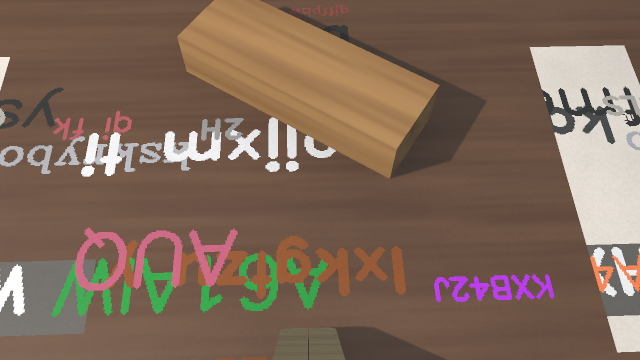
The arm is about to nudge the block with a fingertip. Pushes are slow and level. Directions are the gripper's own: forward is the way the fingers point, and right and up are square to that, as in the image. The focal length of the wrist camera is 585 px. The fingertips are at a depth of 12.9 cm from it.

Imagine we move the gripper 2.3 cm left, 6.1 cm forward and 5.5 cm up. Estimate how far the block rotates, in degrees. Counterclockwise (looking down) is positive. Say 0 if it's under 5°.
-18

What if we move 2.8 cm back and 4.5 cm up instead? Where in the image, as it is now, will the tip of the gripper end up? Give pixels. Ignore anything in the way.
[306, 186]
